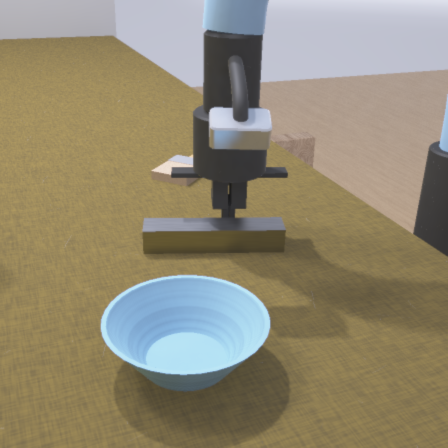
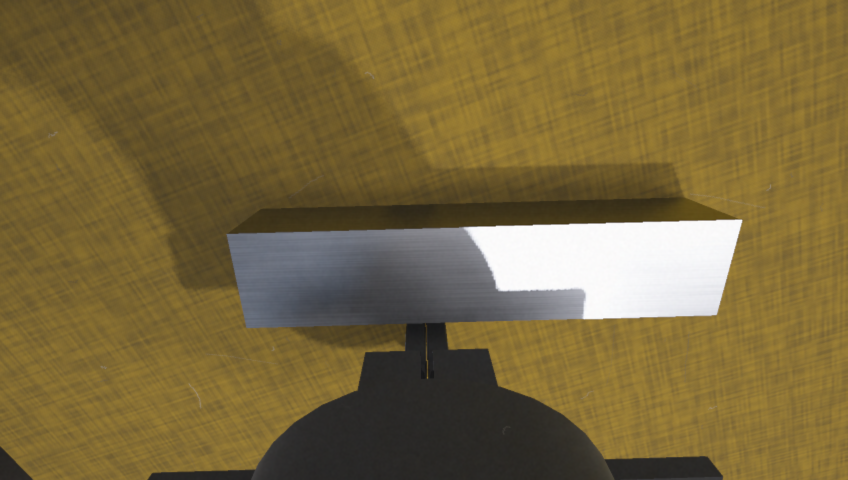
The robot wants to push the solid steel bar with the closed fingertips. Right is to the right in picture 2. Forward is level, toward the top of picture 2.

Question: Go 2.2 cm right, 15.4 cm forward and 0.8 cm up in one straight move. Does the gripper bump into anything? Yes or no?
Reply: Yes
